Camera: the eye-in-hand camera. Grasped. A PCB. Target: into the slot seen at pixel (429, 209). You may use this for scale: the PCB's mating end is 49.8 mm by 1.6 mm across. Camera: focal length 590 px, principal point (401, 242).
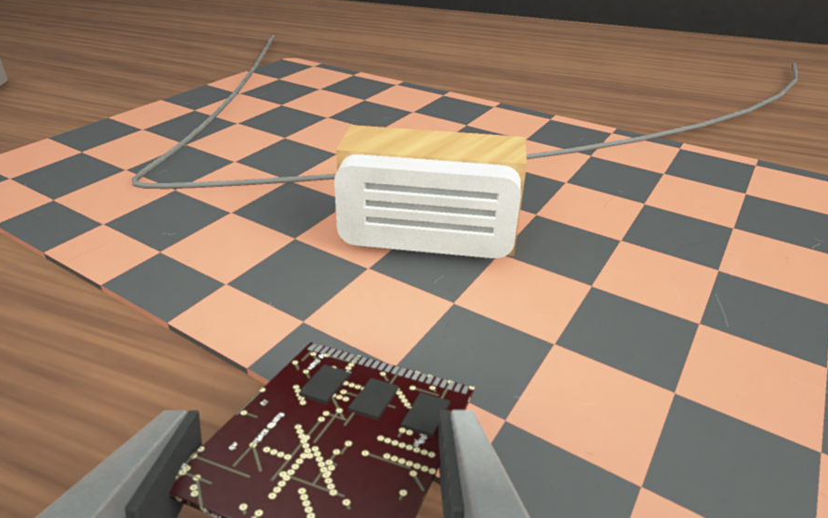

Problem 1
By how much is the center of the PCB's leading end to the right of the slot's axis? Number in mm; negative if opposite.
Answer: -1.4
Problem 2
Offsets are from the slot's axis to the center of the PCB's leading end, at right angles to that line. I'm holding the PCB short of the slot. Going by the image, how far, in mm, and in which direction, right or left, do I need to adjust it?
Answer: 1.4 mm, right
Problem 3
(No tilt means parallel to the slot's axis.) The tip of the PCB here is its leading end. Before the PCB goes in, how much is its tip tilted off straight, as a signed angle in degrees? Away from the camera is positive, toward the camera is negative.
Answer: +9°
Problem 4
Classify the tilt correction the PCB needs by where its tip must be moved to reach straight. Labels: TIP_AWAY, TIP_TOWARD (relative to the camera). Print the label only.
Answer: TIP_TOWARD
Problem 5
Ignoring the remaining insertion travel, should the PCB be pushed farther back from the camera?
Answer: No.
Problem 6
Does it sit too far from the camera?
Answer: Yes.
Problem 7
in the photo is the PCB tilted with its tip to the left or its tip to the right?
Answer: right
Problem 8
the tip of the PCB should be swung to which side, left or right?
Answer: left
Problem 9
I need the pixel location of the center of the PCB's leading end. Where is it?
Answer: (388, 365)
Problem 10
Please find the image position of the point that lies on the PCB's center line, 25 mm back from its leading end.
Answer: (349, 418)
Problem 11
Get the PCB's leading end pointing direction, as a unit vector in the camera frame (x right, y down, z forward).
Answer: [0.36, -0.33, 0.87]
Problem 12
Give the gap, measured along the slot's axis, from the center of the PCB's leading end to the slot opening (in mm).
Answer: 80.3 mm
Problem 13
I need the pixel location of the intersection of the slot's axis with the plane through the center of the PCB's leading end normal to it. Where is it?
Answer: (396, 352)
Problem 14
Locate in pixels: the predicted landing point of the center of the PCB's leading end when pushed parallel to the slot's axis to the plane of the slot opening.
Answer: (423, 220)
